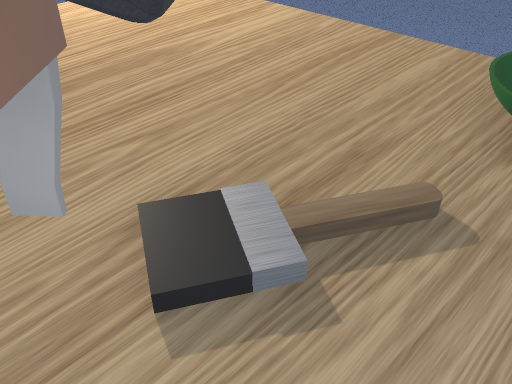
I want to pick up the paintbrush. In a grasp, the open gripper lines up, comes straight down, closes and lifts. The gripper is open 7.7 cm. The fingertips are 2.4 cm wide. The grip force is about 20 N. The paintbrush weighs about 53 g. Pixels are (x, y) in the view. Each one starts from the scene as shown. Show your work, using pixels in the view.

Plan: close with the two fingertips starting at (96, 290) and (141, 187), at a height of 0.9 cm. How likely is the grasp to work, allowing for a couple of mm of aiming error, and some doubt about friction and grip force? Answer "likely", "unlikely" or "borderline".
Way in: clear.
The fingers overlap it by 0.3 cm from their tips.
They meet a corner or a slope.
That's too steep for friction to hold.
Answer: unlikely

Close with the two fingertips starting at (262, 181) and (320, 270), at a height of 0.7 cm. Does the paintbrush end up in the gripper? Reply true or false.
Way in: clear.
The fingers overlap it by 0.6 cm from their tips.
Width at the pads: 6.6 cm
Once gripped, the pads press on it head-on.
Weight: about 53 g
Center of mass: (264, 230), 1.1 cm horizontally from the middle of where it's gripped
The pads can hold that.
Answer: true

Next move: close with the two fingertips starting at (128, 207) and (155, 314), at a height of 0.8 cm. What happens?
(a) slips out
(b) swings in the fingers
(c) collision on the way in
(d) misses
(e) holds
Way in: clear.
The fingers overlap it by 0.4 cm from their tips.
Width at the pads: 6.6 cm
Once gripped, the pads press on it head-on.
Weight: about 53 g
Center of mass: (264, 230), 5.7 cm horizontally from the middle of where it's gripped
The pads can hold that.
Answer: e
